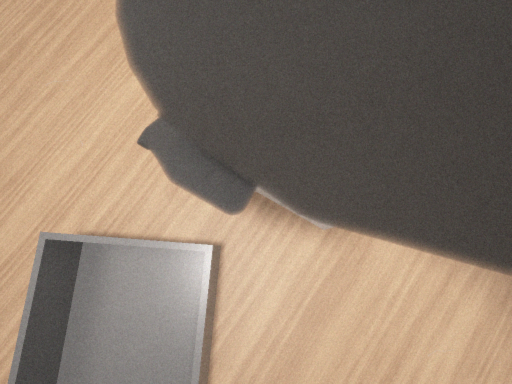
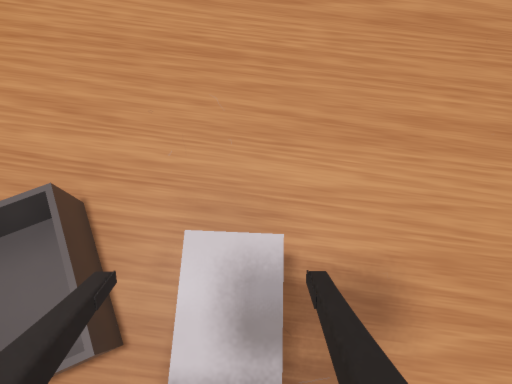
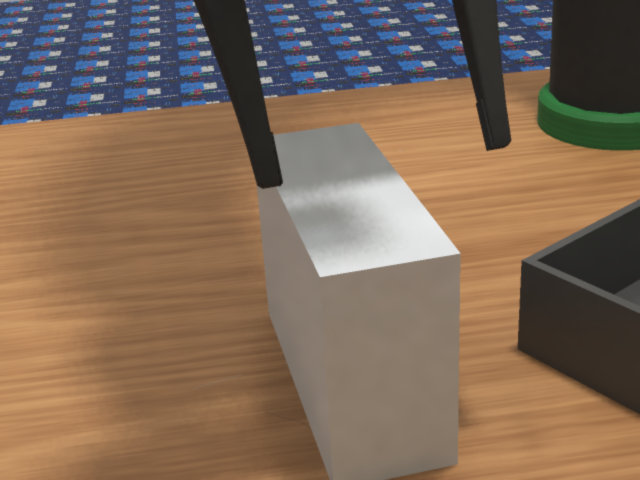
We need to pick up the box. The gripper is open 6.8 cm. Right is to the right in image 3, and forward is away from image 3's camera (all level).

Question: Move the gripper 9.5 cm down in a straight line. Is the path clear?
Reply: No
